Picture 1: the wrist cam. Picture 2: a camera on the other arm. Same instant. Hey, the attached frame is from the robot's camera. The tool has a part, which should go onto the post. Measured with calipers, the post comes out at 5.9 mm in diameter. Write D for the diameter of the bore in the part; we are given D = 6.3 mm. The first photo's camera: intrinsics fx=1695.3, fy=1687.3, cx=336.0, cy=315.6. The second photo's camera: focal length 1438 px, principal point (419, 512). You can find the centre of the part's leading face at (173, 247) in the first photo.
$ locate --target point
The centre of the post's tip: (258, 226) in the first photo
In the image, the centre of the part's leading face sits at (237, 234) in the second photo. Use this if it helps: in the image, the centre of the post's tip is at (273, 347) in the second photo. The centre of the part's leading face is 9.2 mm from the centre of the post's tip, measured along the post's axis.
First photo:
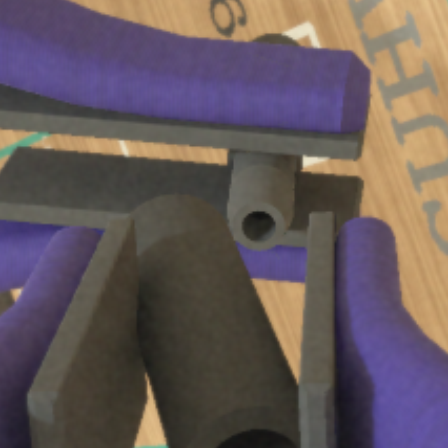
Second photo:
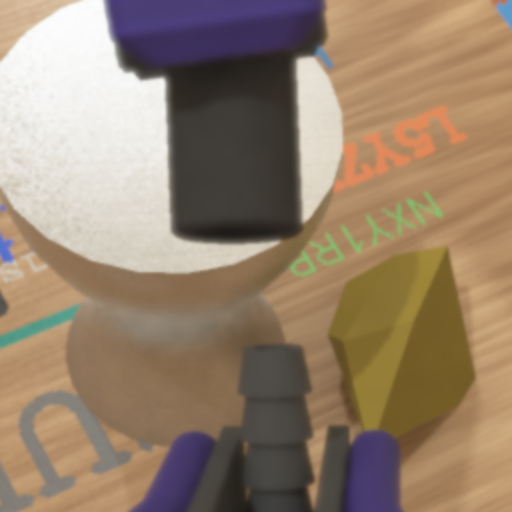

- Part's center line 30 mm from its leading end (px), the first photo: (237, 426)
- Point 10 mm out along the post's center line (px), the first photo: (253, 275)
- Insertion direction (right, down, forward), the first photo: [0.00, -0.45, 0.90]
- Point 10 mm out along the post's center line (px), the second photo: (268, 217)
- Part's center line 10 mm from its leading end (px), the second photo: (232, 95)
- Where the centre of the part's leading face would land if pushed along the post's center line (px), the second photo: (242, 360)
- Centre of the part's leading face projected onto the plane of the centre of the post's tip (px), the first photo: (182, 203)
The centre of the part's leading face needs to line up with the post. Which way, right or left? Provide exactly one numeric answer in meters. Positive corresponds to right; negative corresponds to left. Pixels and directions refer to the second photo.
0.0024
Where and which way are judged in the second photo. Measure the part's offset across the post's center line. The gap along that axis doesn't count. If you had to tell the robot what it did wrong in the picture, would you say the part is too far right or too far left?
I'd say it's too far left.
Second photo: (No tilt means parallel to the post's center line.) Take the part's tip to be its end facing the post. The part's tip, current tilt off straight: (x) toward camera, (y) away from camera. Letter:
x
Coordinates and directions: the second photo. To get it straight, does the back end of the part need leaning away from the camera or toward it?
Toward the camera
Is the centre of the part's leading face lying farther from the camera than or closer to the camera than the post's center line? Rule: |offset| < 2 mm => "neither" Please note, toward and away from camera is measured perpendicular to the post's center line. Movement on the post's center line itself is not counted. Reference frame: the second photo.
Closer
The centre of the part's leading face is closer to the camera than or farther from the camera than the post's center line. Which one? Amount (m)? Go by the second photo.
Closer, 0.0065 m
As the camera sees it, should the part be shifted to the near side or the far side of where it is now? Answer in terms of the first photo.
the far side
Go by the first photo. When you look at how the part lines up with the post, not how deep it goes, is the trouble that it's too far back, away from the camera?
No
